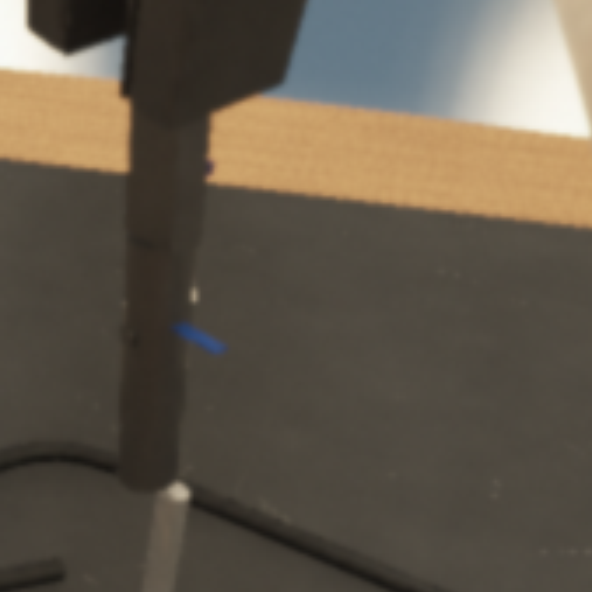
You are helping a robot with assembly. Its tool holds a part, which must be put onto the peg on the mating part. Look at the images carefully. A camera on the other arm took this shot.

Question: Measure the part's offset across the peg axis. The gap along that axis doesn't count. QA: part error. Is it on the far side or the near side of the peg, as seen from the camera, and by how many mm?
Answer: Near side, 4.9 mm
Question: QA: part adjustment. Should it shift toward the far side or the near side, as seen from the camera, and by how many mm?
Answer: Far side, 4.9 mm
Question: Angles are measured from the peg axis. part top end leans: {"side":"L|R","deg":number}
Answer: {"side":"L","deg":4}
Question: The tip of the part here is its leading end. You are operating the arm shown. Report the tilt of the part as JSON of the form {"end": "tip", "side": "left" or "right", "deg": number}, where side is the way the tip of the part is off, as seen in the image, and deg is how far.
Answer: {"end": "tip", "side": "right", "deg": 4}
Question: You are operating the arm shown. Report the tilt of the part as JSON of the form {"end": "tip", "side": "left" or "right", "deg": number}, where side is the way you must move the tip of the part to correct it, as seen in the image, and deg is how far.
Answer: {"end": "tip", "side": "left", "deg": 4}
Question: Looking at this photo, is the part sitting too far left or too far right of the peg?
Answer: It's sitting too far left.
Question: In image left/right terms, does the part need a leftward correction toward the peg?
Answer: No
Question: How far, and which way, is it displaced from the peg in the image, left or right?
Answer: 4.8 mm left
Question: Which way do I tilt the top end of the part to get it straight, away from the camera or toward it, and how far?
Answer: Away from the camera, 3 degrees
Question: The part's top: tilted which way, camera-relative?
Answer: Toward the camera.
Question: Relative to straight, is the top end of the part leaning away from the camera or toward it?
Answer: It leans 3 degrees toward the camera.
